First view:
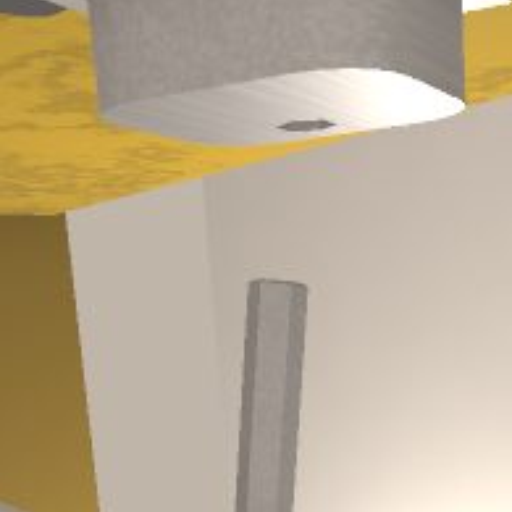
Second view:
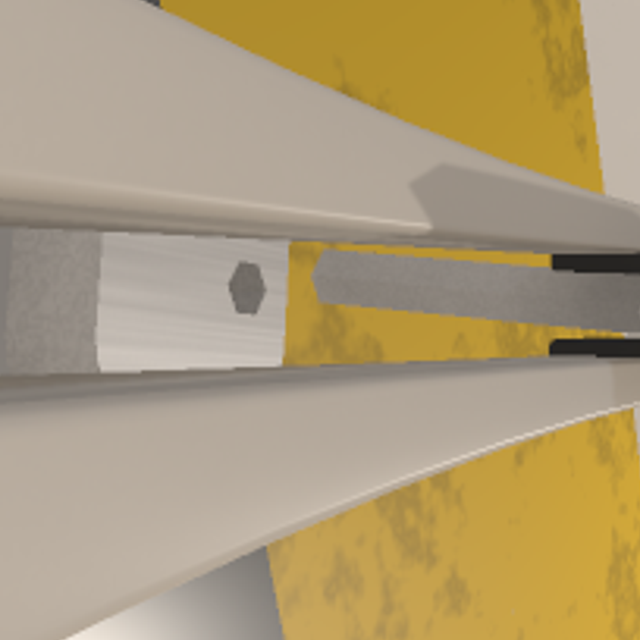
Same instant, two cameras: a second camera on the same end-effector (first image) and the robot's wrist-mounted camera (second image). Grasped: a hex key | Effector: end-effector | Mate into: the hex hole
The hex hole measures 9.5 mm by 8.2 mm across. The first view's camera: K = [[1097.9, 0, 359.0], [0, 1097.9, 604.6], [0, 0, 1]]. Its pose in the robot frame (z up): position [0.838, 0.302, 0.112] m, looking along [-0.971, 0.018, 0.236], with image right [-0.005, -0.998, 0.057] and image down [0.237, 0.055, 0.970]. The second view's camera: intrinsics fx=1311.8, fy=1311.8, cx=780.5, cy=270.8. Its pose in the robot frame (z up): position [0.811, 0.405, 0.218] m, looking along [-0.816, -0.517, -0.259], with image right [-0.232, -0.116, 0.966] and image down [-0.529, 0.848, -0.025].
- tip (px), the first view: [278, 281]
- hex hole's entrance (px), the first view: [306, 125]
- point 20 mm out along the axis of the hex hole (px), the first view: [315, 262]
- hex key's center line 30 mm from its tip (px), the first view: [265, 483]
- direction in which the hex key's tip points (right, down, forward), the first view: [0.08, -0.98, -0.20]
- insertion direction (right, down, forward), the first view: [-0.06, -0.97, -0.24]
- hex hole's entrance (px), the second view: [247, 288]
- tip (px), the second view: [328, 276]
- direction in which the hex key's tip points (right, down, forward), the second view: [-0.93, -0.07, 0.36]
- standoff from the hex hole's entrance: 23.2 mm
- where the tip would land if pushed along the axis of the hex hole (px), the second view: [194, 279]
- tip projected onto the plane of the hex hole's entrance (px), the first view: [266, 113]
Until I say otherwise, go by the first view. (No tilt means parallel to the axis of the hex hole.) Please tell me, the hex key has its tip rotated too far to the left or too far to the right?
Too far to the right.
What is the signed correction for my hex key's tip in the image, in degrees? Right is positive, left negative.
-8°
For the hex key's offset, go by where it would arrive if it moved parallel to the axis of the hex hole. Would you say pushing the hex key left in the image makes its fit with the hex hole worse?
Yes
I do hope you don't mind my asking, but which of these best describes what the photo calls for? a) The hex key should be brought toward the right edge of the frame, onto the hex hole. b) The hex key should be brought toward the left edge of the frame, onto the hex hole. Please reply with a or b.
a
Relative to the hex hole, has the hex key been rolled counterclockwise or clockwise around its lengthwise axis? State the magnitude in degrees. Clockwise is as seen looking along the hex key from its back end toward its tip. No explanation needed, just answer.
counterclockwise, 5°
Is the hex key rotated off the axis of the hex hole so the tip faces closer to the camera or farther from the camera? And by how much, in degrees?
farther, 2°
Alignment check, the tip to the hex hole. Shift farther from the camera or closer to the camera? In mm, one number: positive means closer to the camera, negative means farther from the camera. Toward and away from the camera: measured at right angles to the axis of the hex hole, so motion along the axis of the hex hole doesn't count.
-10.8
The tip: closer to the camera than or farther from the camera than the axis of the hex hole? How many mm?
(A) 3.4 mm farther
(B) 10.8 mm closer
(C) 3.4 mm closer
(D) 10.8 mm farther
B
